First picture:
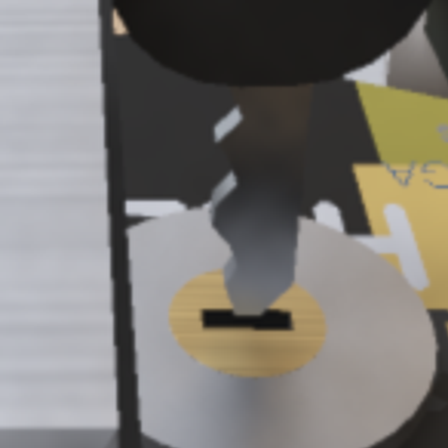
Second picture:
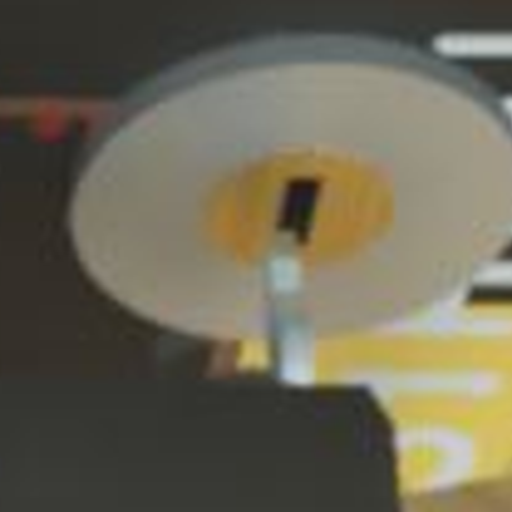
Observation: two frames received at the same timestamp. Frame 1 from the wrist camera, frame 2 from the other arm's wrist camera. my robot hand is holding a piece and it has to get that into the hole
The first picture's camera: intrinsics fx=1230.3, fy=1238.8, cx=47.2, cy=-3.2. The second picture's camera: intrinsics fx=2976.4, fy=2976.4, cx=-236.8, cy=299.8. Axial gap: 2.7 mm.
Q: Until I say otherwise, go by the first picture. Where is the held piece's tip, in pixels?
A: (246, 306)

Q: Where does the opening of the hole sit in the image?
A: (246, 319)

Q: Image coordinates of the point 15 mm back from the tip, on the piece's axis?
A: (257, 149)

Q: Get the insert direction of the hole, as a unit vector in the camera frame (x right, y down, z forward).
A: [0.02, 0.88, 0.47]

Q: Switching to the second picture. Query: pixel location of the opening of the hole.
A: (297, 211)

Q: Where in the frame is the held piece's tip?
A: (278, 240)

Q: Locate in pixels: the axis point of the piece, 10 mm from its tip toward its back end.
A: (291, 364)

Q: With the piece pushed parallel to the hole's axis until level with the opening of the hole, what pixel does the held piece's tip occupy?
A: (274, 207)

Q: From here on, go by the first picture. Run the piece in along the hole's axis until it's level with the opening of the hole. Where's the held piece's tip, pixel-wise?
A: (244, 333)

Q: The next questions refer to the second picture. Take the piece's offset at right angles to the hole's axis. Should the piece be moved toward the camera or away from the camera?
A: away from the camera

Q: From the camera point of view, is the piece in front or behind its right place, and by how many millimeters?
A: In front, 1 mm
